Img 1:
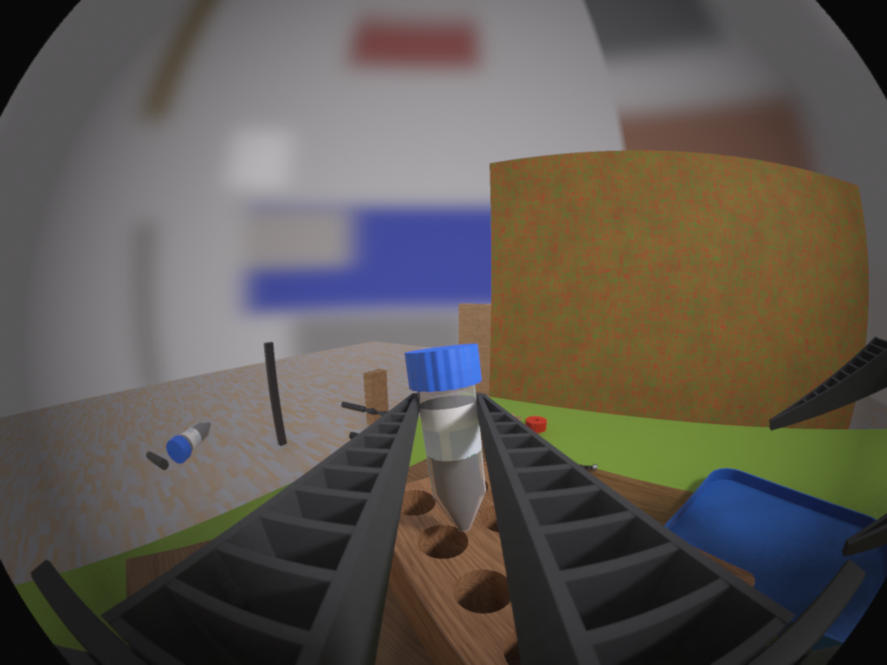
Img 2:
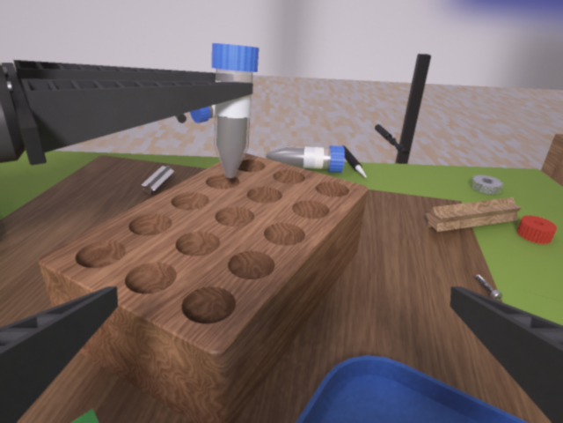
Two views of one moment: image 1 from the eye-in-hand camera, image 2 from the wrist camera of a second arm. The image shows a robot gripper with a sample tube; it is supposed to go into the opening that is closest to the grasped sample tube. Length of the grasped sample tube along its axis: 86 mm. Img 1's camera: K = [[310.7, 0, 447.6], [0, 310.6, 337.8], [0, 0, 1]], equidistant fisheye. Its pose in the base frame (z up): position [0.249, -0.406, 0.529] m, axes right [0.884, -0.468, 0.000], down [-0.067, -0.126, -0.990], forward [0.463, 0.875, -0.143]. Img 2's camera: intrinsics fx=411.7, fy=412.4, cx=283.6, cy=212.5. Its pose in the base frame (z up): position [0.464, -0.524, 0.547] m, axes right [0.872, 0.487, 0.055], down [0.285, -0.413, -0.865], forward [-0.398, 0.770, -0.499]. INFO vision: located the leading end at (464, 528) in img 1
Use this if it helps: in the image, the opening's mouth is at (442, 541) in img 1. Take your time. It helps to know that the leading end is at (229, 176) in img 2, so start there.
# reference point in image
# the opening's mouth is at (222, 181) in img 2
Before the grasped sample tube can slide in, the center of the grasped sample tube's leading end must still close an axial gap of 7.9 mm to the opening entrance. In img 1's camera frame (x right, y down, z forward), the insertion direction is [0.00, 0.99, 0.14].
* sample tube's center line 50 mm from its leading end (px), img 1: (451, 433)
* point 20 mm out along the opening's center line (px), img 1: (442, 511)
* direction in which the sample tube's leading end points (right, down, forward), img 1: [0.12, 0.99, 0.02]
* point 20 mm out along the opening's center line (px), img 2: (222, 155)
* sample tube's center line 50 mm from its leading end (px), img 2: (233, 103)
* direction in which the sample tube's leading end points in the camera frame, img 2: [-0.09, 0.93, 0.35]
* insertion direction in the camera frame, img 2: [-0.05, 0.86, 0.50]
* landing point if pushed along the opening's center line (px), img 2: (229, 186)
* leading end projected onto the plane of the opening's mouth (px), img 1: (463, 539)
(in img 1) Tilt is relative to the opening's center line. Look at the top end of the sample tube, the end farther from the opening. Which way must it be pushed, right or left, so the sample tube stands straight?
Right
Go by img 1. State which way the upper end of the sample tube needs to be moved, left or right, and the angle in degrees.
Right, 7.1 degrees
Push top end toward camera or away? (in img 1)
toward
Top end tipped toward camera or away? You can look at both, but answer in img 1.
away
